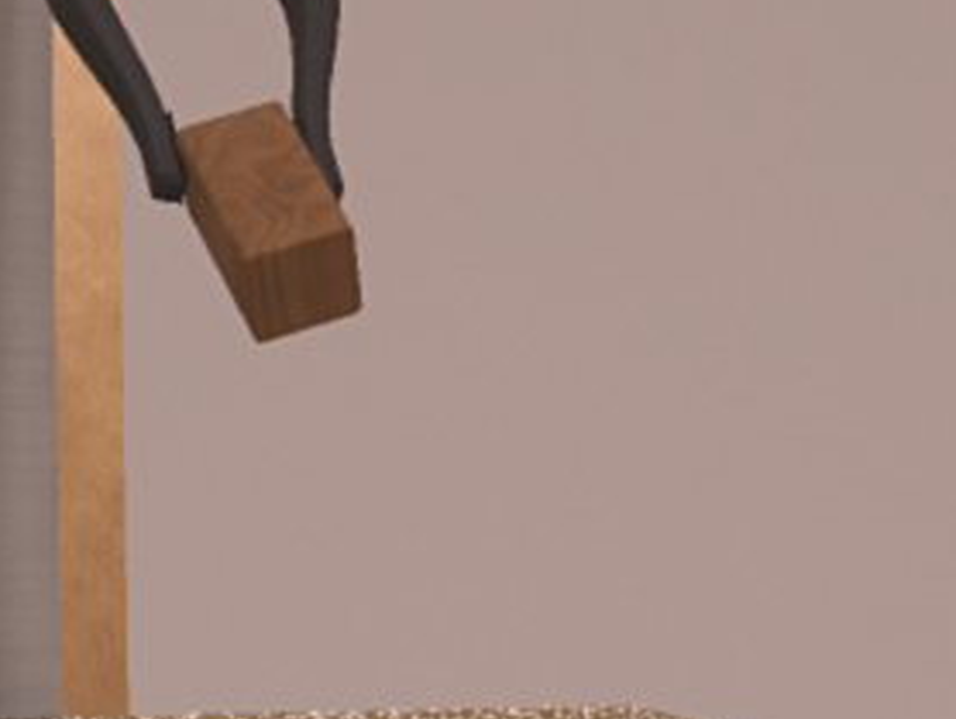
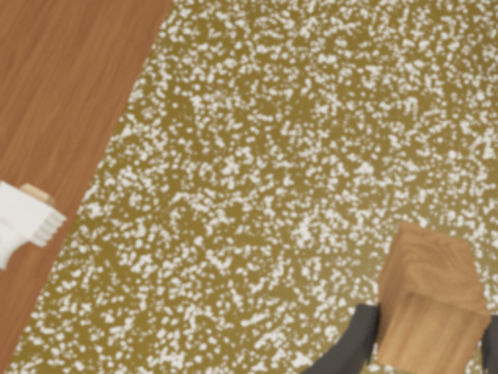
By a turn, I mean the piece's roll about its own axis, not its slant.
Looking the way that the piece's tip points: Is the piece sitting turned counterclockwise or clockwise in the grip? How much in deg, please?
19° clockwise
